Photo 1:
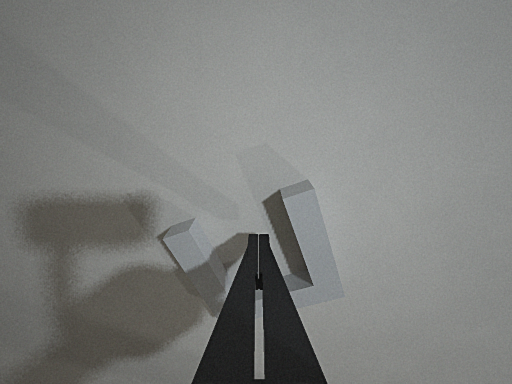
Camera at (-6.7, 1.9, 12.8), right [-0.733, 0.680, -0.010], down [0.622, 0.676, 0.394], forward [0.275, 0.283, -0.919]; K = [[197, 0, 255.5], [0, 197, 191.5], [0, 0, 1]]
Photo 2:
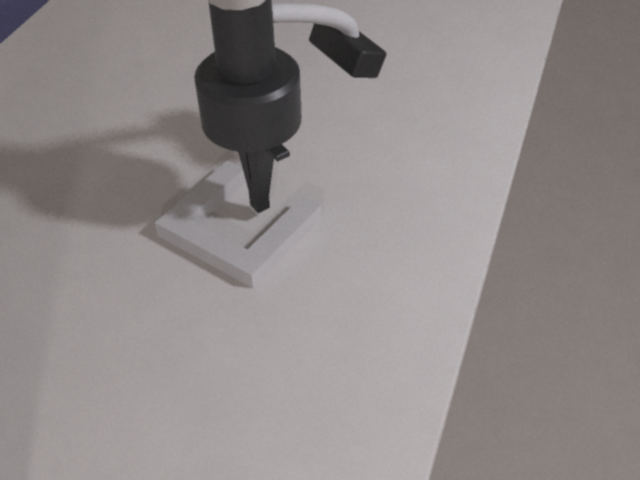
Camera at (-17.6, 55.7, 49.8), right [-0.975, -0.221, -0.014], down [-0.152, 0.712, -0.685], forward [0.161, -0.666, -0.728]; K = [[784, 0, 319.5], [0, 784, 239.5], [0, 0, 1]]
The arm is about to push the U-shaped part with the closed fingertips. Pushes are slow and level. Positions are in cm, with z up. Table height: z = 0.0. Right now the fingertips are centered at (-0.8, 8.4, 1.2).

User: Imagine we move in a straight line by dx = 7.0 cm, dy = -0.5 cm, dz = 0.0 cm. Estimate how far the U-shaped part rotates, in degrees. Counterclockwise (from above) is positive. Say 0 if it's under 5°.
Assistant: 17

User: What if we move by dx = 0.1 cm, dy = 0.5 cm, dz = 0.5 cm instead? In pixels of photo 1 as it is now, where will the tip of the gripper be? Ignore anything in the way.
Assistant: (262, 251)

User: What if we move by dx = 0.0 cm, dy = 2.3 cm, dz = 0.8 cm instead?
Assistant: (281, 268)
